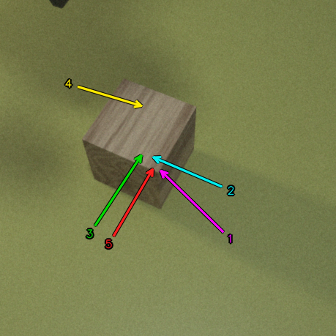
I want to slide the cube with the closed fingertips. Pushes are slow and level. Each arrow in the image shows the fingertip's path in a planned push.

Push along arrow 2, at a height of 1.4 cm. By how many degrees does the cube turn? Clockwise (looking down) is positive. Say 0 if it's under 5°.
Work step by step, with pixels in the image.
The push goes from (221, 186) to (153, 157).
In the image, it goes mostly left.
The center of mass is at (142, 145). Projected to the push's height, it's at (143, 153).
The push's line passes through the center of mass.
Pushing left, through the center of mass, slides it with almost no turn.
Answer: 0
